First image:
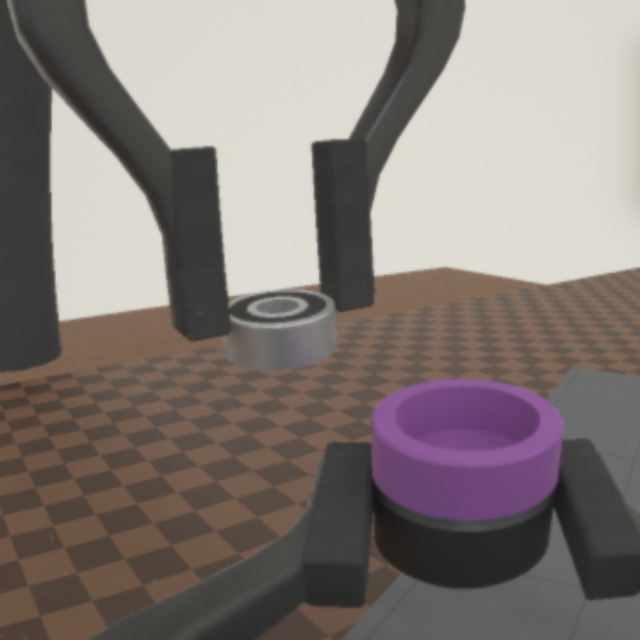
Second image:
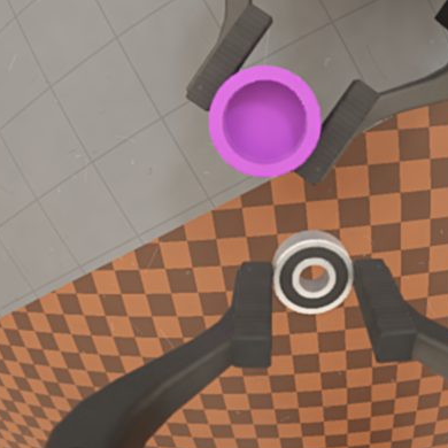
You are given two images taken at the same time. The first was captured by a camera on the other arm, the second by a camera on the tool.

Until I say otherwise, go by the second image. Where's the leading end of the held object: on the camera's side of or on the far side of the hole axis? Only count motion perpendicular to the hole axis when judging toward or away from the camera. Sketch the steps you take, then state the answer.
The second image: leading end at (310, 266), hole at (264, 122)
The first image: leading end at (280, 347), hole at (467, 415)
Let g be the gap along the axis, d the offset away from the second image's camera, and s the offset to the right in the second image
s ≈ 8.1 mm
In the second image it looks 34.6 mm out along the axis: 0.09 g + 0.91 d - 0.39 s = 34.6
In the first image it looks 11.2 mm out along the axis: 0.9 g + 0.3 d - 0.32 s = 11.2
Solving: g = 1.5 mm, d = 41.3 mm
=> Far side

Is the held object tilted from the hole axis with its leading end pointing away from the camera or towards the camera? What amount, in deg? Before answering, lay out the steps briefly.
If it were straight, the held object would be seen about 25° from end-on
It's seen about 24° from end-on
Its tail end leans 25 - 24 = 1° towards the camera, so its leading end points away from the camera
=> 1° away

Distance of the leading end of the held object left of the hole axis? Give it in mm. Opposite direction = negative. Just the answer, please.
-8.1

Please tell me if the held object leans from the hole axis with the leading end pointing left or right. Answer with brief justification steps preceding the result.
Leading end at (310, 266)
10 mm back along its center line: (314, 281)
If it were straight, that would be at (313, 282)
The difference has a component of 1.2 px right
At about 3.87 px/mm, that's 1.2 / 3.87 = 0.3 mm
Its tail end leans asin(0.3 / 10) = 2° that way, so its leading end points left
=> Left
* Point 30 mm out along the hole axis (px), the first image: (473, 220)
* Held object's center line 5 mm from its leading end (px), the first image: (278, 322)
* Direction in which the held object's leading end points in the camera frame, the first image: [0.01, 0.95, 0.31]
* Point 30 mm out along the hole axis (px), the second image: (260, 136)
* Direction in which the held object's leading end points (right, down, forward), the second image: [-0.02, -0.18, 0.98]
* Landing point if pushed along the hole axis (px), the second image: (310, 264)
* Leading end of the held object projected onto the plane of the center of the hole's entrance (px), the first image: (281, 355)

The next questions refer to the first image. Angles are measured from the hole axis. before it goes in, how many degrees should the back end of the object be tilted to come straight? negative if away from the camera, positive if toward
-2°

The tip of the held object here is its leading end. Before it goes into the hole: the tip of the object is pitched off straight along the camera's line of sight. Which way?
Away from the lens
